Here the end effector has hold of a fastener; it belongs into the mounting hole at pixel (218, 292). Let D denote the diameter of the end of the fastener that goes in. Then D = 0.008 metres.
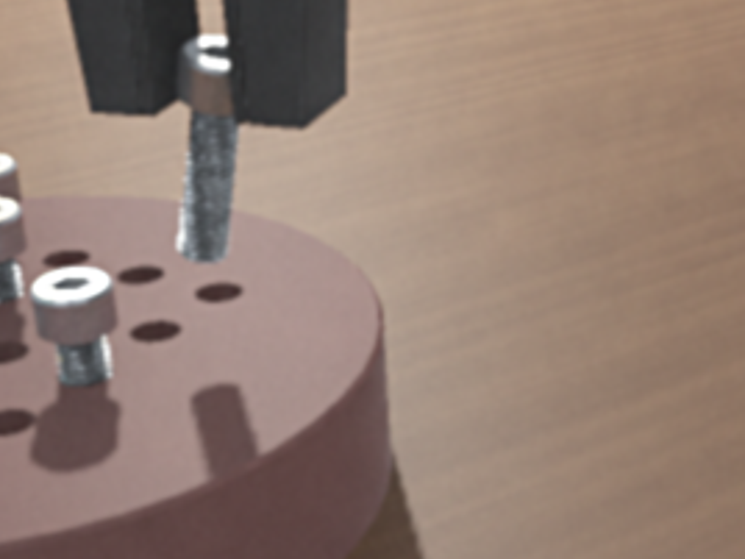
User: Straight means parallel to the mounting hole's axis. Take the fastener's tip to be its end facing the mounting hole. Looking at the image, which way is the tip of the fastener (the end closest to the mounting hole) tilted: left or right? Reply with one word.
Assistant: left

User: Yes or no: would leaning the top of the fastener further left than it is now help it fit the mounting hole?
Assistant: yes

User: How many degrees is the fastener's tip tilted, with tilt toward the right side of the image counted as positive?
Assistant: -10°

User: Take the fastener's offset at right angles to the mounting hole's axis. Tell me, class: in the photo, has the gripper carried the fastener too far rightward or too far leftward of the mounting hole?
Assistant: It has carried it too far leftward.

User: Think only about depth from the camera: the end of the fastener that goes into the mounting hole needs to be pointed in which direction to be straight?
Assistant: Toward the camera

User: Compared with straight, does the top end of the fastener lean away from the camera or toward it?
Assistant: toward

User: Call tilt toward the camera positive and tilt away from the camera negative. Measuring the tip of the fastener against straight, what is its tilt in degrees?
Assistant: -9°

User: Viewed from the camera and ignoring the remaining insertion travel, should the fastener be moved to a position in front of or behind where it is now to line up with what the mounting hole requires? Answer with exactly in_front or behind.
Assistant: behind

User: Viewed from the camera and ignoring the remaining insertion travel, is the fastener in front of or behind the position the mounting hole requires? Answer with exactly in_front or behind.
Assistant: in_front
